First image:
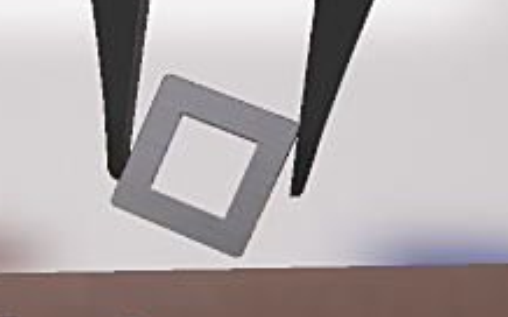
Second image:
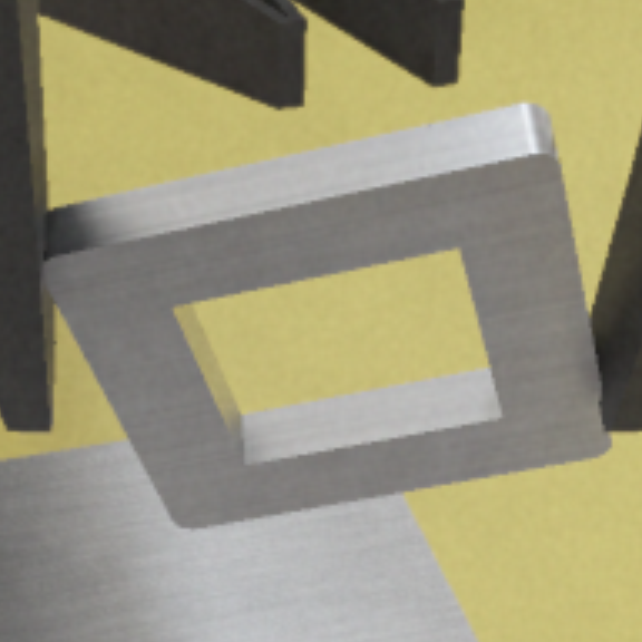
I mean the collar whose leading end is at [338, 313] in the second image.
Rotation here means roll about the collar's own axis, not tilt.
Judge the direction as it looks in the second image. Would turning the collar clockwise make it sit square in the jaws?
yes
